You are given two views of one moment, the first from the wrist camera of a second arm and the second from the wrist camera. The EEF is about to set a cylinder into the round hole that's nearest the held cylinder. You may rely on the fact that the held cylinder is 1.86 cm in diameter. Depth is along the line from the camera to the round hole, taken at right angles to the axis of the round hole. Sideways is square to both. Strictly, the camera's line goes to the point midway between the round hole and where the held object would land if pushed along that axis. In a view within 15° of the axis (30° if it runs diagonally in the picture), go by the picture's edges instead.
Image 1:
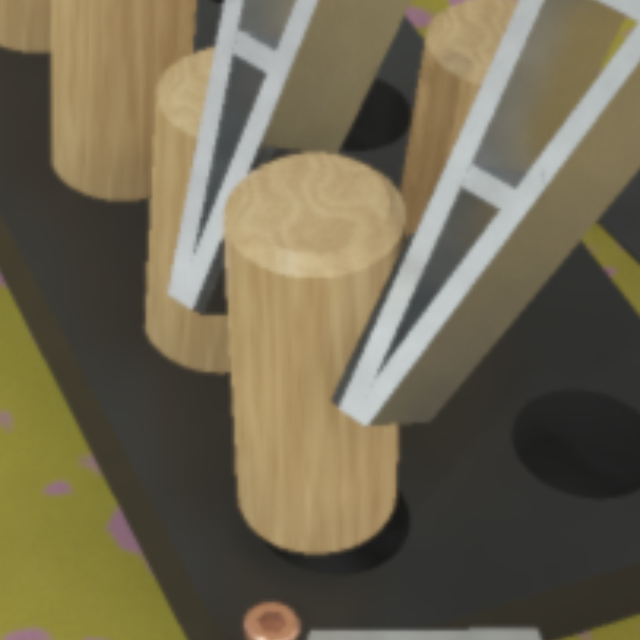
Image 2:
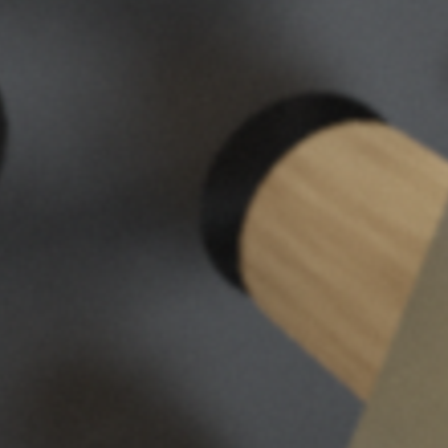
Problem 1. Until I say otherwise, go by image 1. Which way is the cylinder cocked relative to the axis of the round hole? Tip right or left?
Right
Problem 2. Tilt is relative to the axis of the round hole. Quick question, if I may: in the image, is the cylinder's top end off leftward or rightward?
It is off 6° leftward.
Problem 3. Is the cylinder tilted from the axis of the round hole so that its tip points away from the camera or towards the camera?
Away
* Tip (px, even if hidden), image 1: (316, 501)
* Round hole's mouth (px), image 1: (331, 514)
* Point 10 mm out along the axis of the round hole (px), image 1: (340, 457)
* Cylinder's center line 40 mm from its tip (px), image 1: (314, 255)
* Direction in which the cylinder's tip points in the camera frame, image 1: [0.01, 0.65, 0.76]
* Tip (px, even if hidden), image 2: (330, 220)
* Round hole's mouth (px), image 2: (305, 199)
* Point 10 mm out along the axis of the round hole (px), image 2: (357, 244)
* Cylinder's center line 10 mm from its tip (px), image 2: (395, 269)
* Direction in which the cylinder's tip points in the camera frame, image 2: [-0.57, -0.34, 0.75]
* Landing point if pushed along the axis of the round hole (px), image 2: (320, 211)
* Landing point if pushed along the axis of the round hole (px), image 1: (315, 512)
